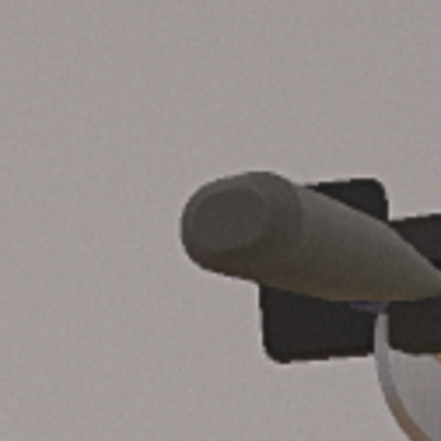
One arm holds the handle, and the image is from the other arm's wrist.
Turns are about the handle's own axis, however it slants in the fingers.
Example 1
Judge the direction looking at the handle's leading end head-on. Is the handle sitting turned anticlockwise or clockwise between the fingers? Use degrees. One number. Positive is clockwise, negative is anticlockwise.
-4
